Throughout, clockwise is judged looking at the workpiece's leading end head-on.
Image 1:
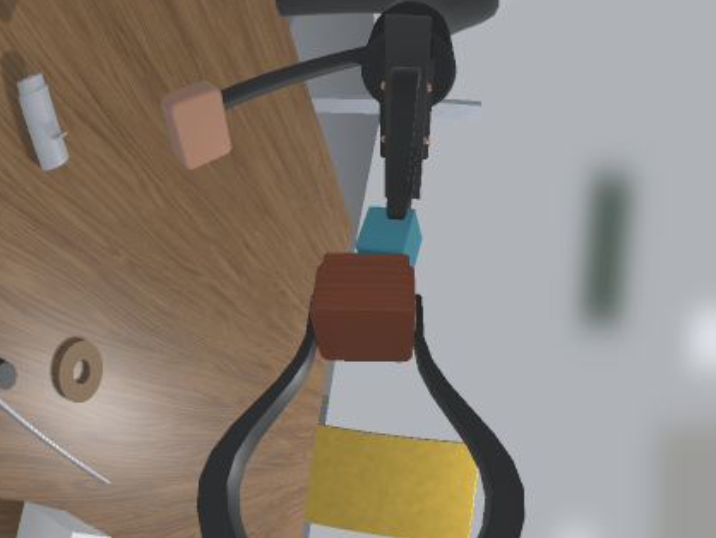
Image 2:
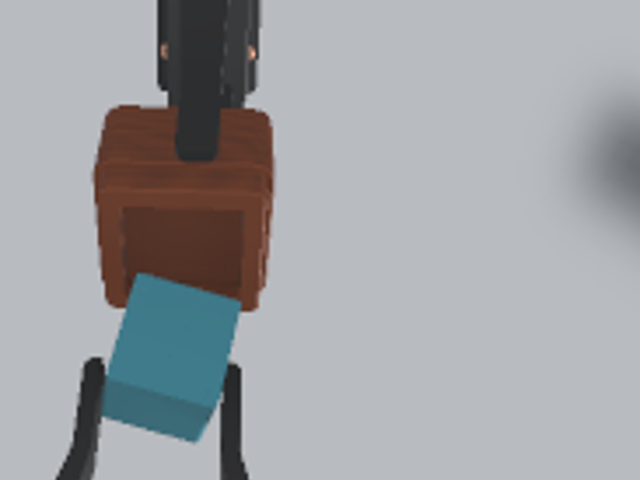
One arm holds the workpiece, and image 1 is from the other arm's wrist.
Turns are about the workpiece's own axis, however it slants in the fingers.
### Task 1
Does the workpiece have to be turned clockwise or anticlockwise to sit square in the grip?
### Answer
Clockwise

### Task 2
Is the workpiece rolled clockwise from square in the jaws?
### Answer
No
